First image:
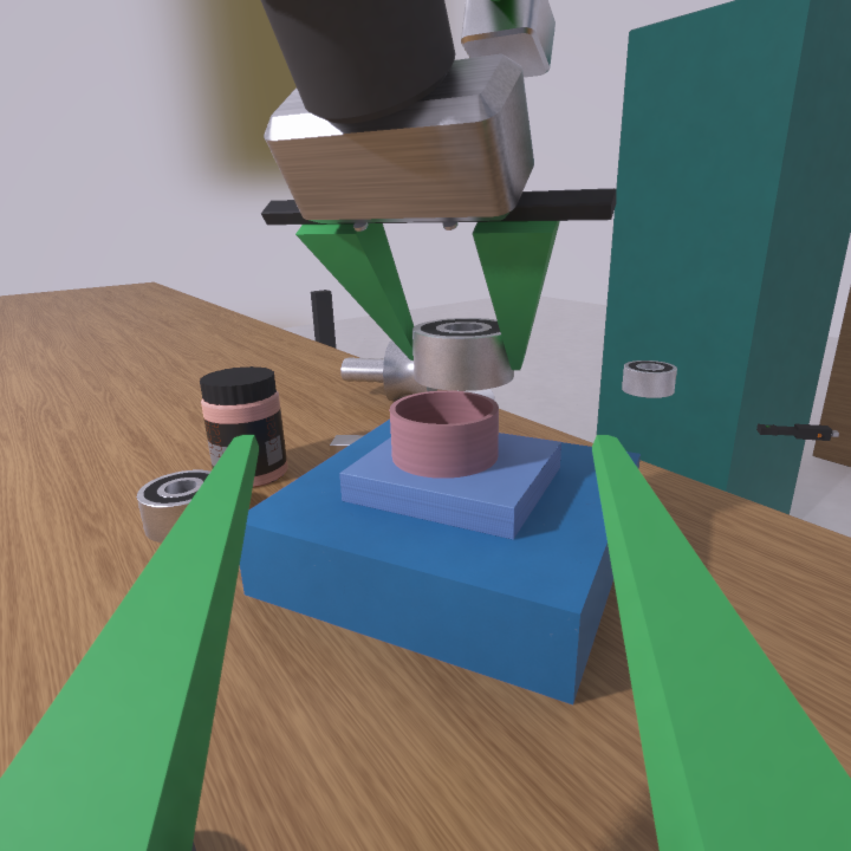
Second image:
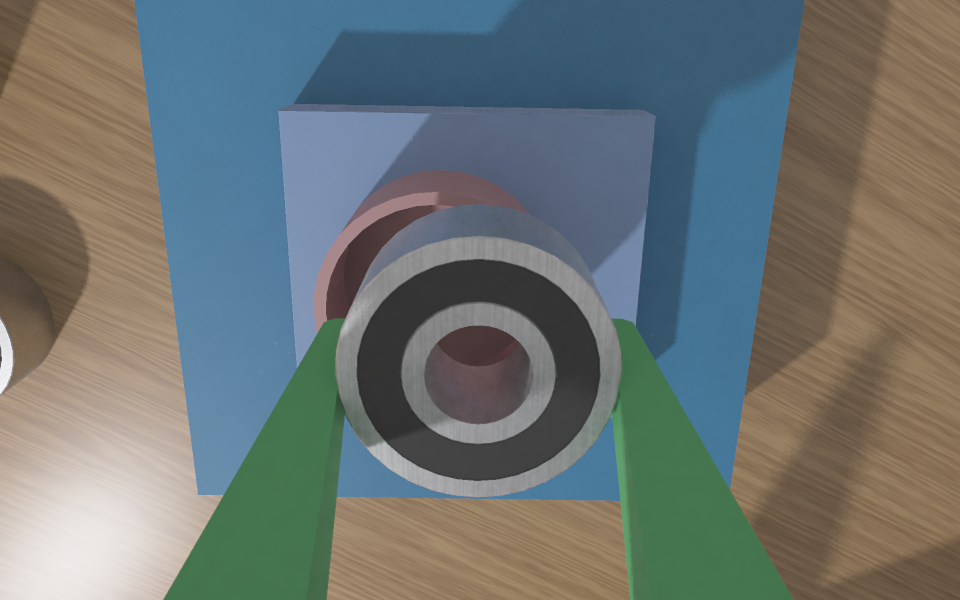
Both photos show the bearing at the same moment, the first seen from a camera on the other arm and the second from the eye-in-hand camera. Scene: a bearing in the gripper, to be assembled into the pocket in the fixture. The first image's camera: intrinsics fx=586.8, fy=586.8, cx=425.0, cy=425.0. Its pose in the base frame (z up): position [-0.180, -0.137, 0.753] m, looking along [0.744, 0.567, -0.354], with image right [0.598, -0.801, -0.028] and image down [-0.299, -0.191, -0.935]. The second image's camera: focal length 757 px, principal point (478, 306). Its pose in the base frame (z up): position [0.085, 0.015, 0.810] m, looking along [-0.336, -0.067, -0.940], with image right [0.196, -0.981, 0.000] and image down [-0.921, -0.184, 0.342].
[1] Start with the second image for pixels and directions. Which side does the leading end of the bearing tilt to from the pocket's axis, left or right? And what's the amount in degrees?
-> 0 degrees
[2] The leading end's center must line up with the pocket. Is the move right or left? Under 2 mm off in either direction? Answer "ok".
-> Left
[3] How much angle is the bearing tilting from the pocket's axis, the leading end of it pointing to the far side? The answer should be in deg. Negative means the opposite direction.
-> 0
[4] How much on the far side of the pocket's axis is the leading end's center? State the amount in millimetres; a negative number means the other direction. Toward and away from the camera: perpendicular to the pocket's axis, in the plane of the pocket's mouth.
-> -4
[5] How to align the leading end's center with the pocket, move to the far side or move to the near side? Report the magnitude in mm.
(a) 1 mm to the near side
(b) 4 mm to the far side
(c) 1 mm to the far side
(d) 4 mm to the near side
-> b
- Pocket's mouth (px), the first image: (444, 406)
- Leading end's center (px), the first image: (463, 376)
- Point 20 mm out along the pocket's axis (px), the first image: (443, 364)
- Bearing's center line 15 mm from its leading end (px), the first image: (463, 343)
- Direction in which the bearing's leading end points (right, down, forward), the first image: [0.03, 0.93, 0.35]
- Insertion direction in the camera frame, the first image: [0.03, 0.93, 0.35]
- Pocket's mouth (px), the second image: (437, 314)
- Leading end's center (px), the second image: (478, 324)
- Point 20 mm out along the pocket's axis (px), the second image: (431, 353)
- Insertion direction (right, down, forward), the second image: [0.00, -0.34, 0.94]
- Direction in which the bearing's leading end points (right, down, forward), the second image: [0.00, -0.34, 0.94]
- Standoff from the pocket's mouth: 15 mm
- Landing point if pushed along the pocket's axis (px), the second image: (478, 297)
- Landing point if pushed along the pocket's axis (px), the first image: (463, 406)
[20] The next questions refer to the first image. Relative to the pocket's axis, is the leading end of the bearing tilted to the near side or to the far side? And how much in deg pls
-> 0 degrees
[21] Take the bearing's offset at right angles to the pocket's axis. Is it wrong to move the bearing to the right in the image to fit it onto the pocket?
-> Yes
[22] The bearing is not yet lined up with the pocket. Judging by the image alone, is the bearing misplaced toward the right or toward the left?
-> Toward the right
